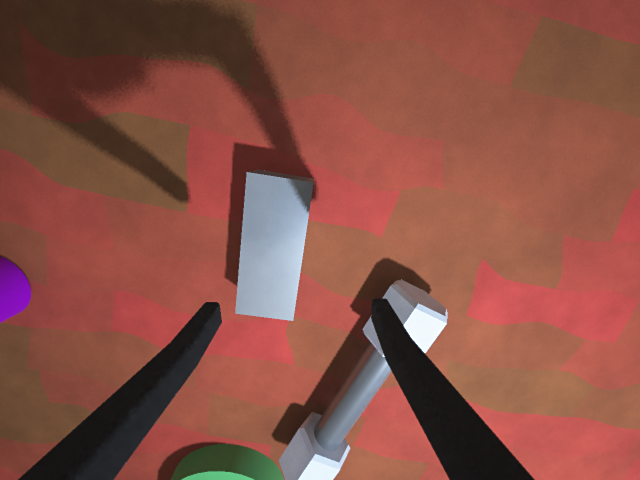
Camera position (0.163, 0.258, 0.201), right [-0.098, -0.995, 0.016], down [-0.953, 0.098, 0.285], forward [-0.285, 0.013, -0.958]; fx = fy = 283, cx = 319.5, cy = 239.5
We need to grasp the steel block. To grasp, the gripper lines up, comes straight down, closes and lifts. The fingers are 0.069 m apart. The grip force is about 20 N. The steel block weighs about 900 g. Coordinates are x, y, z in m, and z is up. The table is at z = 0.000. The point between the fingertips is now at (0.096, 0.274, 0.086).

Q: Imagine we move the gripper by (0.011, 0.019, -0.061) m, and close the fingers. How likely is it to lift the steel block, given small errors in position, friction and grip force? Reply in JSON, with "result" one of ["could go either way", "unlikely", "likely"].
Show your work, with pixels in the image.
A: Open fingertips: (218, 251) and (323, 249)
Their height above the table: 0.026 m
Way in: clear.
The fingers overlap it by 0.005 m from their tips.
Width at the pads: 0.041 m
Once gripped, the pads press on it about 10° from head-on.
Weight: about 900 g
Center of mass: (275, 245), 0.001 m horizontally from the middle of where it's gripped
The pads can hold that.
Answer: {"result": "likely"}
